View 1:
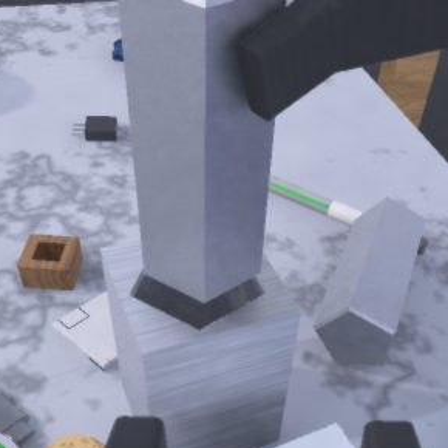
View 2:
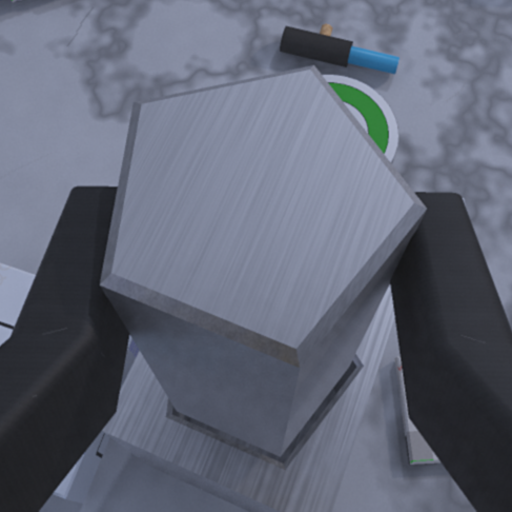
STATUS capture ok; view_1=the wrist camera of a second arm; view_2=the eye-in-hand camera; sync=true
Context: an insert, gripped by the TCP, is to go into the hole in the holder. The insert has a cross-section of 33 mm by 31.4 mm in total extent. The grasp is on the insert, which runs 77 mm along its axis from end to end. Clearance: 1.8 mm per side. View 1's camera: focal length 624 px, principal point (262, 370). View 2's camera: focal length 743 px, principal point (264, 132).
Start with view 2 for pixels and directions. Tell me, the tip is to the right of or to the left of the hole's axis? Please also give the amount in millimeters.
0 mm

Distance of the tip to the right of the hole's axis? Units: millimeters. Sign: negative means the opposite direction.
0

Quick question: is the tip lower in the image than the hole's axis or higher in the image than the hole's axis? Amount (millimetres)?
Lower, 2 mm

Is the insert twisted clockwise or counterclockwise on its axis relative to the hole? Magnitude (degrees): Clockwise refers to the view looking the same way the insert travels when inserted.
0 degrees
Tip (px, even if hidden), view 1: (202, 264)
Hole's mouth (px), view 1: (197, 279)
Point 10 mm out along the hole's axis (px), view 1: (197, 253)
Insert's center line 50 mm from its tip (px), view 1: (202, 97)
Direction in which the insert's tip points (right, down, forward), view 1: [-0.07, 0.63, 0.77]
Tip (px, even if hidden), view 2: (257, 361)
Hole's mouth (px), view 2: (258, 358)
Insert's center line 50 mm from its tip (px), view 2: (256, 277)
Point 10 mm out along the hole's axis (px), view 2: (258, 346)
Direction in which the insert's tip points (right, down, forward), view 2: [-0.01, 0.49, 0.87]
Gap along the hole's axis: 5 mm
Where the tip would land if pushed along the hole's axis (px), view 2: (257, 367)
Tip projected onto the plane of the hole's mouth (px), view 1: (202, 277)

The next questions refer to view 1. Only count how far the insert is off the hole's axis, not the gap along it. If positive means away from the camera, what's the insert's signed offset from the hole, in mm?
+1 mm

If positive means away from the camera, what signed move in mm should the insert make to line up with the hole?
-1 mm
